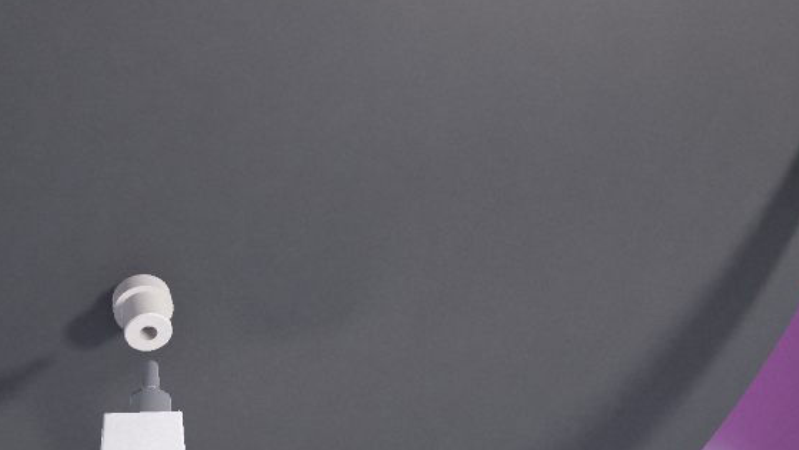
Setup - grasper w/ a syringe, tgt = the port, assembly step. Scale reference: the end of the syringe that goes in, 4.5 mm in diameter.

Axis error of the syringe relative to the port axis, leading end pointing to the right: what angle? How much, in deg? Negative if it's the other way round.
8.5
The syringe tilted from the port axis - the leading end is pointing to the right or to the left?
Right
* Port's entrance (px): (148, 333)
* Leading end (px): (151, 365)
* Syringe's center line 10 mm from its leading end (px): (150, 393)
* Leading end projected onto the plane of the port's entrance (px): (145, 339)
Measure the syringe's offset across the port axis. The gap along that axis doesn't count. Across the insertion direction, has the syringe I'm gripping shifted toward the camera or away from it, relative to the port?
It has shifted away from the camera.
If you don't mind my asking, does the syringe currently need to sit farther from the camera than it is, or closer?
closer
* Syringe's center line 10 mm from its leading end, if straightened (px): (156, 392)
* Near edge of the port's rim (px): (147, 326)
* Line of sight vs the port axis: 39.5°
